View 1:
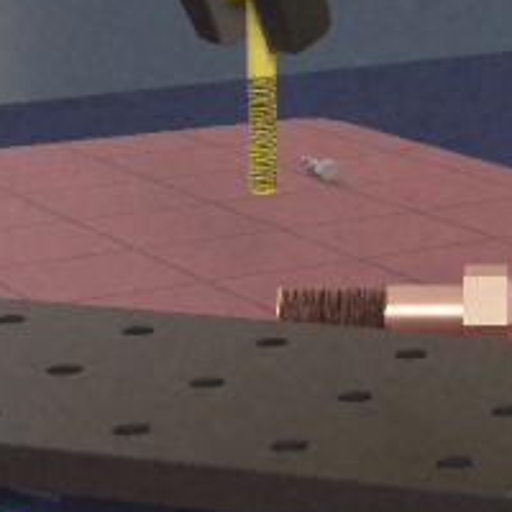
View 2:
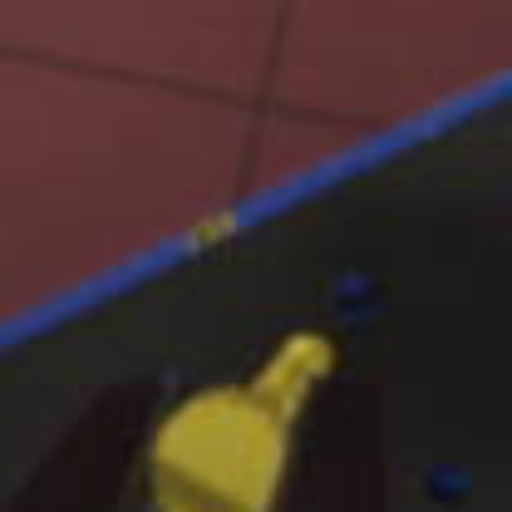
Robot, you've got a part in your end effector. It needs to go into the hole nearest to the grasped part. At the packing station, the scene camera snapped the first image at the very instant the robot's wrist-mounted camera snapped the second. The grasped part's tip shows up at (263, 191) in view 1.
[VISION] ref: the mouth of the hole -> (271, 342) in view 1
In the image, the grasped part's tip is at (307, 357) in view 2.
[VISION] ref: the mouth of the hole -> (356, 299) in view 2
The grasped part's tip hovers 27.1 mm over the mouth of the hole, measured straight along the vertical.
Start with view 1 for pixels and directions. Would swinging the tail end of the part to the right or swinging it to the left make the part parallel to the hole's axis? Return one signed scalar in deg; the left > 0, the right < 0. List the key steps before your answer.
Tip at (263, 191)
20 mm back along its center line: (261, 77)
If it were straight, that would be at (262, 77)
The difference has a component of 0.7 px to the left
At about 5.82 px/mm, that's 0.7 / 5.82 = 0.1 mm
Its tail end leans asin(0.1 / 20) = 0° that way
Final answer: 0
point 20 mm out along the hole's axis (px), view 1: (270, 231)
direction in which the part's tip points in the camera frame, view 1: [0.00, 0.99, 0.13]
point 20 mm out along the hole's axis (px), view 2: (326, 336)
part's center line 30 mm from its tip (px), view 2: (243, 437)
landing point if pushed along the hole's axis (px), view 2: (350, 304)
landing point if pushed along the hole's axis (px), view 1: (266, 342)

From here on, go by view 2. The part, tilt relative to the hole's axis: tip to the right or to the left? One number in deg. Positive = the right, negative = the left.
0

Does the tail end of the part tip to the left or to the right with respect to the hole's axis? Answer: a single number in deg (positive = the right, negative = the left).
0

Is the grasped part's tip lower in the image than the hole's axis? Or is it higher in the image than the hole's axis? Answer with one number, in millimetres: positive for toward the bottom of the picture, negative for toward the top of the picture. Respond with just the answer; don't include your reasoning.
0.7
